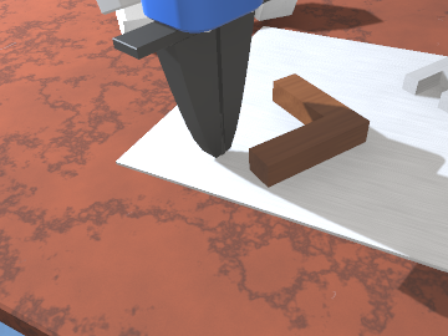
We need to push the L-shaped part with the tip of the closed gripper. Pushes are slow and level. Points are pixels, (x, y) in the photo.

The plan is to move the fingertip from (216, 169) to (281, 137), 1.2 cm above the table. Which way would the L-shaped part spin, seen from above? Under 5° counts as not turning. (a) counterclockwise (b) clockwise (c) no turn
c
